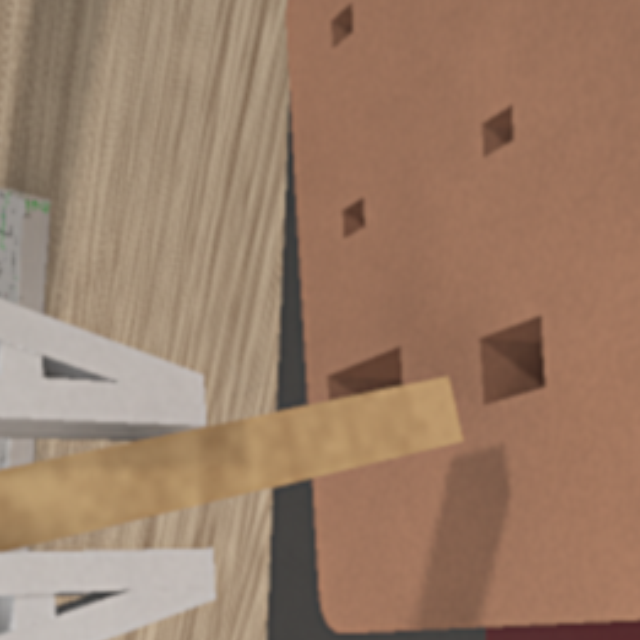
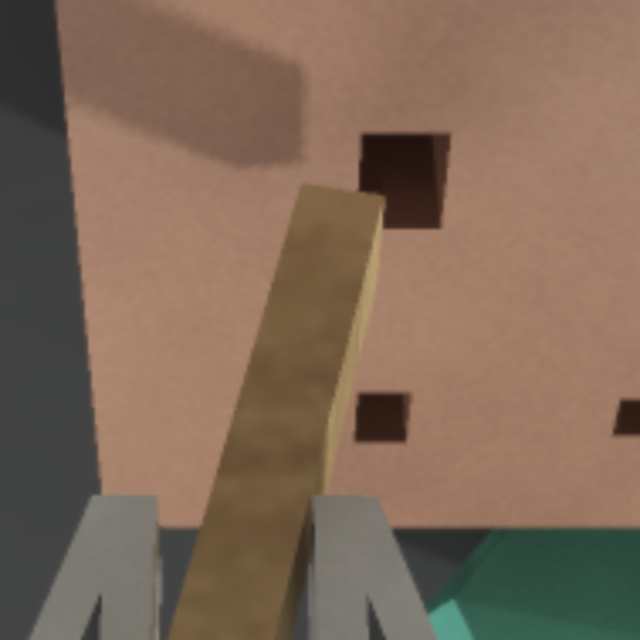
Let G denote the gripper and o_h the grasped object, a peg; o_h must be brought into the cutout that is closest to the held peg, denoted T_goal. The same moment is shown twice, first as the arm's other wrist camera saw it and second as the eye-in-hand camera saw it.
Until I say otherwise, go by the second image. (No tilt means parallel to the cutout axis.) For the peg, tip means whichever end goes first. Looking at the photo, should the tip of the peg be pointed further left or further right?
It should be pointed further left.
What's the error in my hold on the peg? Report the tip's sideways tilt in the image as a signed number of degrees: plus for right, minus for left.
12°
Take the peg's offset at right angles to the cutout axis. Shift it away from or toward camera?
Away
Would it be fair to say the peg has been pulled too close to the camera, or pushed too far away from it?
pulled
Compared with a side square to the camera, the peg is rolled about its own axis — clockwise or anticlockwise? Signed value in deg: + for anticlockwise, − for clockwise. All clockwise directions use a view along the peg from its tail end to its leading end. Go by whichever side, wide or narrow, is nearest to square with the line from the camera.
+8
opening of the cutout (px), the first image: (511, 361)
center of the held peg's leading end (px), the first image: (429, 416)
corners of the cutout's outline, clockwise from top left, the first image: (479, 338), (541, 314), (545, 387), (483, 405)
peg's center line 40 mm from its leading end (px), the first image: (50, 501)
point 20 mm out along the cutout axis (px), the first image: (339, 351)
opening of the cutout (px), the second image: (402, 182)
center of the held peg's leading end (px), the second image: (340, 232)
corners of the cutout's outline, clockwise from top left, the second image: (361, 133), (451, 133), (441, 228), (355, 228)
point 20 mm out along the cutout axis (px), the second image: (416, 361)
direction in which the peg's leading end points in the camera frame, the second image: [0.21, -0.77, 0.61]
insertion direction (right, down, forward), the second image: [0.00, -0.77, 0.64]
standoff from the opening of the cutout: 8.7 mm
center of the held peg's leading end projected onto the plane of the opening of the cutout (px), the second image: (337, 158)
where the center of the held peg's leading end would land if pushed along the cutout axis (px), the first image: (500, 418)
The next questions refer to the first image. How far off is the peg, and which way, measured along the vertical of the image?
5.7 mm toward the bottom
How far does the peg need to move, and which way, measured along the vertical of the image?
5.7 mm toward the top
